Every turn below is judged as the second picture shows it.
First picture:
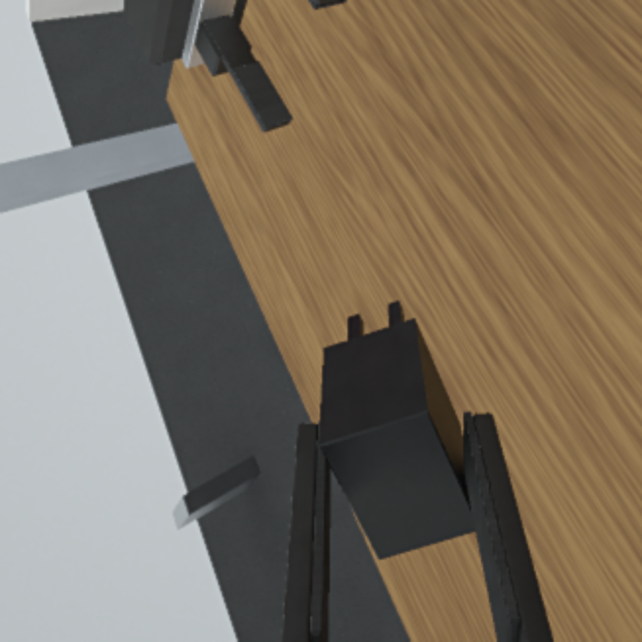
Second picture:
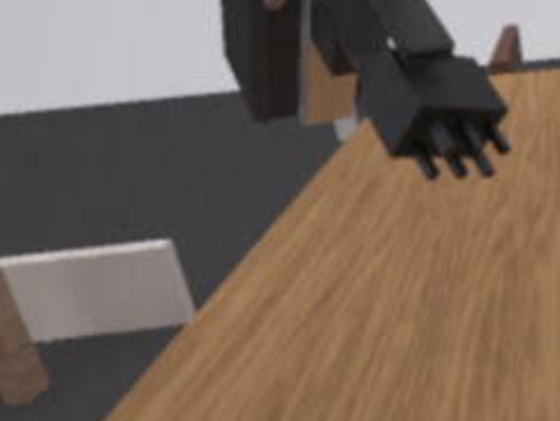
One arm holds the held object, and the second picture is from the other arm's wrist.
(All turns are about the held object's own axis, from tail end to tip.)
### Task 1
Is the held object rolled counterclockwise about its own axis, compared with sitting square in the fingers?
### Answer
No
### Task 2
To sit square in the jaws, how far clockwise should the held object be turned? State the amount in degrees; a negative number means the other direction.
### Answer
-19
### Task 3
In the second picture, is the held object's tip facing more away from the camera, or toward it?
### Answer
Toward
